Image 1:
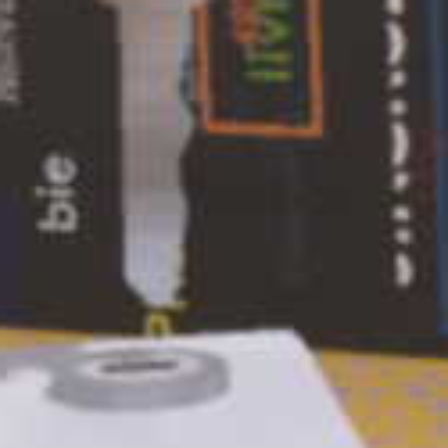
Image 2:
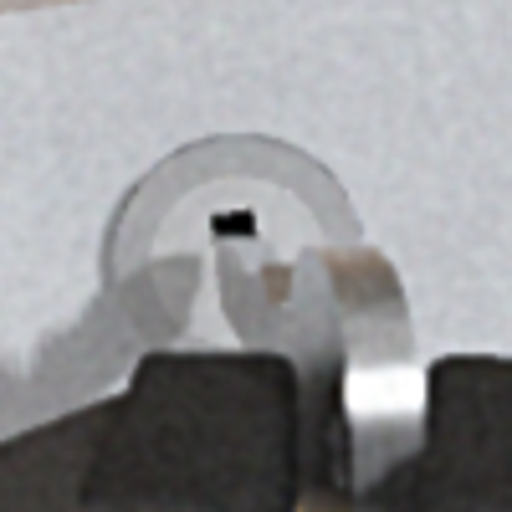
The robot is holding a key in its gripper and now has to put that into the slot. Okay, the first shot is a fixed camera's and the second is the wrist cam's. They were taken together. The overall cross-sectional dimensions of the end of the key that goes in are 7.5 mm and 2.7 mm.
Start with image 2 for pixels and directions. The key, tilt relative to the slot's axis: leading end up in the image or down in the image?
down
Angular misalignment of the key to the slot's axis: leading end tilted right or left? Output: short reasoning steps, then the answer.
Leading end at (233, 252)
50 mm back along its center line: (378, 456)
If it were straight, that would be at (217, 494)
The difference has a component of 161.7 px right
At about 18.93 px/mm, that's 161.7 / 18.93 = 8.5 mm
Its back end leans asin(8.5 / 50) = 10° that way, so its leading end points left
Final answer: left
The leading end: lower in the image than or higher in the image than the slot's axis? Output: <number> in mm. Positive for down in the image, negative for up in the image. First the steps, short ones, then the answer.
Leading end at (233, 252), slot at (239, 262)
Gap along the axis ≈ 7.2 mm
Pushed straight in, it lands at (234, 228)
Its miss has a component of 33.9 px up in the image
Scale that way ≈ 12.66 px/mm
Offset = 33.9 / 12.66 = 2.7 mm
Final answer: -2.7
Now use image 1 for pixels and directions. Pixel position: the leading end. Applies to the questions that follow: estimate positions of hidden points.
(162, 300)
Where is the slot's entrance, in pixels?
(139, 367)
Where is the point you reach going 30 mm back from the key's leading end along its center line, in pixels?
(157, 34)
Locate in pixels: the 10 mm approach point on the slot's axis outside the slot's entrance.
(135, 275)
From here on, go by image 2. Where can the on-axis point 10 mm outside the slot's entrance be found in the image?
(237, 298)
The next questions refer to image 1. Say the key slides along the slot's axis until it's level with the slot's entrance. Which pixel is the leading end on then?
(164, 365)
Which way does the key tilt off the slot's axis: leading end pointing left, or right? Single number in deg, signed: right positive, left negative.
-1
